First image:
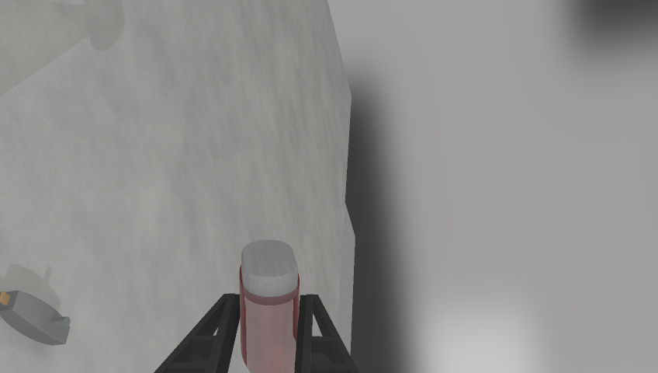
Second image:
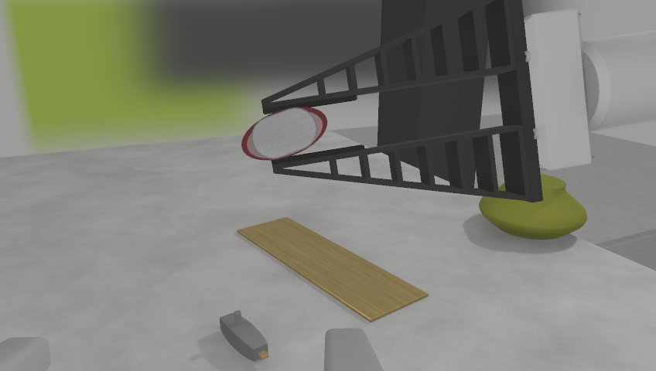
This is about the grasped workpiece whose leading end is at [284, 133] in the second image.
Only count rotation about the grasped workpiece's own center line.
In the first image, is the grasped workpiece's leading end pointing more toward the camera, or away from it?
toward
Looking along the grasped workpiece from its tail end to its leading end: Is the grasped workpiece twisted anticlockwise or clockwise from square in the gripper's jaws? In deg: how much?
11° clockwise
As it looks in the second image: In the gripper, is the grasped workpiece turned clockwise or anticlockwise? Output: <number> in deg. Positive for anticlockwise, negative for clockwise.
11
